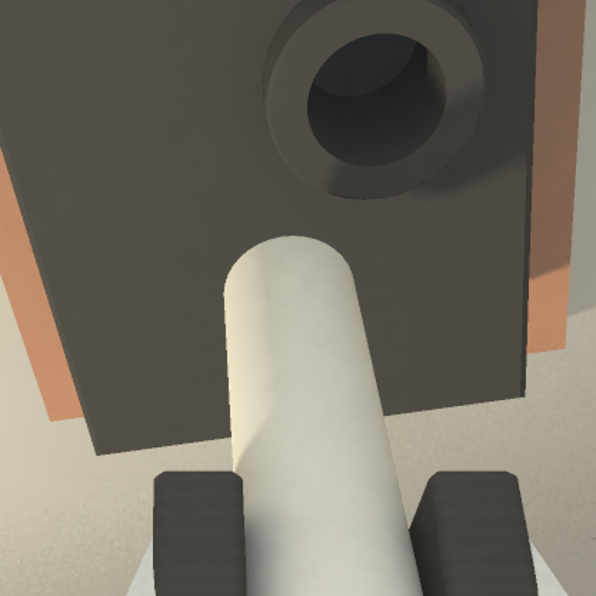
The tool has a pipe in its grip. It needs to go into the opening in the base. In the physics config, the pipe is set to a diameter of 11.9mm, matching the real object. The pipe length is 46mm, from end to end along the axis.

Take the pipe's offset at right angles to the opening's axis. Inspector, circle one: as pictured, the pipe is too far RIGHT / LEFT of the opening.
Left

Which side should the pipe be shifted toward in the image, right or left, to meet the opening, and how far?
Right, 11.2 mm

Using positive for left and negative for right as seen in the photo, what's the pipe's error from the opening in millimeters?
+11.2 mm

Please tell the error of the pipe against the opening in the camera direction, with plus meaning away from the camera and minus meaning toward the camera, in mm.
+11.3 mm

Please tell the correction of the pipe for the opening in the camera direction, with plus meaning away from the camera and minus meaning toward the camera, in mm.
-11.3 mm
